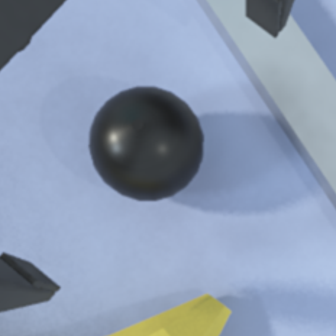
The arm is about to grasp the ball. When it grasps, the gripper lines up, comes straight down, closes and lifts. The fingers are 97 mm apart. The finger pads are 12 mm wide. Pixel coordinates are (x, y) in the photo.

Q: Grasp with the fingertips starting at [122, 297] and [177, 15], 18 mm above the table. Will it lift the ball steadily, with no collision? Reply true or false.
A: true
